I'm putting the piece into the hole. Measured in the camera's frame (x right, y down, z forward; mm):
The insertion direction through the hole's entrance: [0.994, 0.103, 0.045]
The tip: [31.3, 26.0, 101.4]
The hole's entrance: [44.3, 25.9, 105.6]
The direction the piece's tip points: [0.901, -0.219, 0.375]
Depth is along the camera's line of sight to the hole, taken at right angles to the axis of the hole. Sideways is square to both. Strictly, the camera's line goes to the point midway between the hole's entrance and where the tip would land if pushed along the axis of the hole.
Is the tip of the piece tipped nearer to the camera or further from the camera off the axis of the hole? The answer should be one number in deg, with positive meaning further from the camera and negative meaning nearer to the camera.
16

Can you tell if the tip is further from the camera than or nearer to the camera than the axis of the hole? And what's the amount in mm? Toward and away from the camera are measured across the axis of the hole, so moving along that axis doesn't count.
Nearer, 3.2 mm

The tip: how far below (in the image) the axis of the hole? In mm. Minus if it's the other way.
2.2

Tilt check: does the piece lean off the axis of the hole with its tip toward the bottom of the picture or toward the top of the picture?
Up
